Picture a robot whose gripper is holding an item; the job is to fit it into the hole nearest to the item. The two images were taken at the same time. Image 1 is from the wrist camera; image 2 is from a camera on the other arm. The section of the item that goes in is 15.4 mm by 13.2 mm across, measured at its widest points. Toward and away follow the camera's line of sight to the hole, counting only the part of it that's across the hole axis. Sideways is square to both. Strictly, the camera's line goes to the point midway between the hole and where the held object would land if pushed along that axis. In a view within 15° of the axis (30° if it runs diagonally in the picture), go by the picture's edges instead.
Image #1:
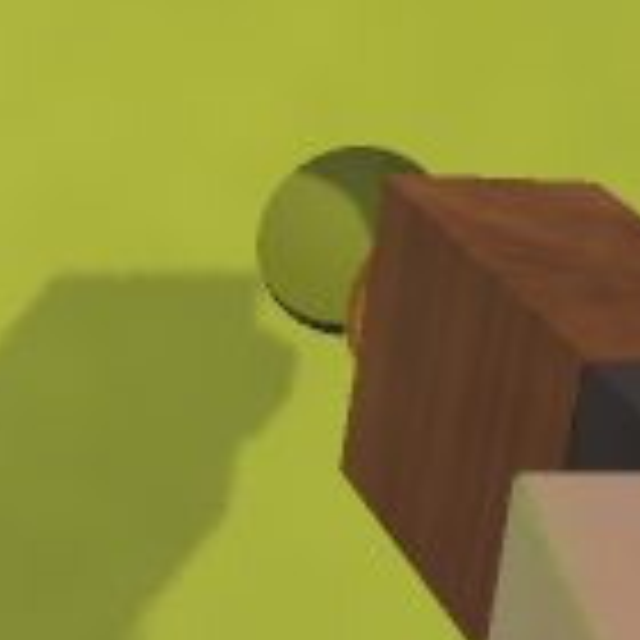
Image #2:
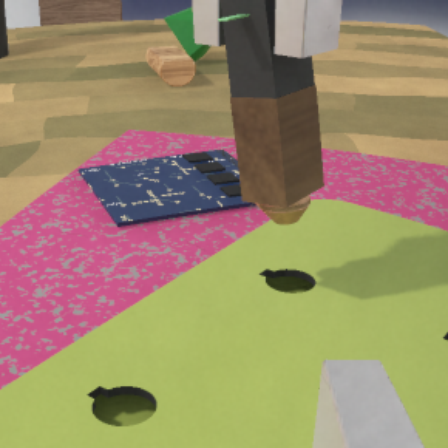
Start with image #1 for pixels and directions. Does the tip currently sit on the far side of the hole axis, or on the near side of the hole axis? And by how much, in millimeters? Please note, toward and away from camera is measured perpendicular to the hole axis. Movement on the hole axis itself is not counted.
Near side, 4.1 mm

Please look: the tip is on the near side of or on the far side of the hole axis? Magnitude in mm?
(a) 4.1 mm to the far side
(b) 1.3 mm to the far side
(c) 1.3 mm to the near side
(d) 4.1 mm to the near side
d

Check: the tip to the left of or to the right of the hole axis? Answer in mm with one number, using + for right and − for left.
2.5

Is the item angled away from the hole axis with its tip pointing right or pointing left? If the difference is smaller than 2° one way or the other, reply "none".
Left

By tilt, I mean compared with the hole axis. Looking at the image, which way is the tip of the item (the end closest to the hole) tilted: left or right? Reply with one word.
left

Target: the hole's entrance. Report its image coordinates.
(356, 242)

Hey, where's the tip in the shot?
(423, 282)

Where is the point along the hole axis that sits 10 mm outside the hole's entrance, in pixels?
(385, 295)

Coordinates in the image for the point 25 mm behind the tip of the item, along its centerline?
(594, 453)

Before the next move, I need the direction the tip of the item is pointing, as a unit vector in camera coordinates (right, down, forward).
[-0.12, -0.43, 0.89]

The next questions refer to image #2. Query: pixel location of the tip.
(286, 220)

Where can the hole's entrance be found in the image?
(290, 280)

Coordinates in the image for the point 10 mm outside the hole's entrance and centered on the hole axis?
(292, 248)

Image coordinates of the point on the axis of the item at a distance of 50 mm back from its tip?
(266, 28)

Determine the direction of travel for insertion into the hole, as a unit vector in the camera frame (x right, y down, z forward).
[0.03, 0.82, 0.58]

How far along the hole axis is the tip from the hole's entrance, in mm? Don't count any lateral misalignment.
20.1 mm

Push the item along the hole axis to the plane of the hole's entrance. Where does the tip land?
(282, 287)

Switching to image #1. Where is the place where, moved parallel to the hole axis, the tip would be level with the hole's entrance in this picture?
(358, 177)

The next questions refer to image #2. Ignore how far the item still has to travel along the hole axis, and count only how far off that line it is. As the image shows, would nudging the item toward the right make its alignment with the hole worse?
No

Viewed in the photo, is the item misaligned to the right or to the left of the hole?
Left

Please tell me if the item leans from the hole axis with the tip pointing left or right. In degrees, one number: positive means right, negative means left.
7.4
